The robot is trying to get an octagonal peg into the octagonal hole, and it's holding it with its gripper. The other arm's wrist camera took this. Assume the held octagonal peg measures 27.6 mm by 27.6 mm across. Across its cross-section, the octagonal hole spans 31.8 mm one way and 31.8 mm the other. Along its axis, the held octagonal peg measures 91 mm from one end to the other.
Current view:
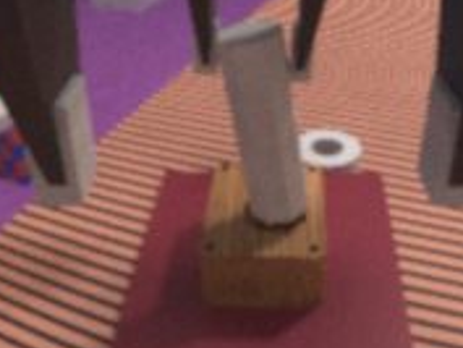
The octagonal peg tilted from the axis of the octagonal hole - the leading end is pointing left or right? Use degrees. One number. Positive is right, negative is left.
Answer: 8
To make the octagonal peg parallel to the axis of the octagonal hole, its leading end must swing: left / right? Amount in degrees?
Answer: 8 deg left
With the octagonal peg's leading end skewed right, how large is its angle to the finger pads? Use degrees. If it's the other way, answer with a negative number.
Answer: 12
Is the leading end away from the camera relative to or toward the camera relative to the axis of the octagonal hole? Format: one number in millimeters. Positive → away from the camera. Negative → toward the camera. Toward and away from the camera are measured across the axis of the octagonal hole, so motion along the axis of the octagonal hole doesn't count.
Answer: -4.0
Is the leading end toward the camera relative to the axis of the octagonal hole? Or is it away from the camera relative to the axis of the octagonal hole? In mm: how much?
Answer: 4.0 mm toward
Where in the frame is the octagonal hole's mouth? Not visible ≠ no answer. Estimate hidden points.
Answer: (274, 211)
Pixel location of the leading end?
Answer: (280, 204)
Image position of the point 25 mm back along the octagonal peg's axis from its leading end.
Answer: (272, 162)
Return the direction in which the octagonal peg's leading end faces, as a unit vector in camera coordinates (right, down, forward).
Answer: [0.15, 0.84, 0.53]
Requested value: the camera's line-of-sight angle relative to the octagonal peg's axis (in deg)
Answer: 53
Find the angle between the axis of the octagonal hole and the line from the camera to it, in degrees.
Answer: 52
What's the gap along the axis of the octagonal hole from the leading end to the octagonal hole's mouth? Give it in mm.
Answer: 7.6 mm
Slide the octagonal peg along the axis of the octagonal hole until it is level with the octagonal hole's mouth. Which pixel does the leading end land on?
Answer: (280, 216)
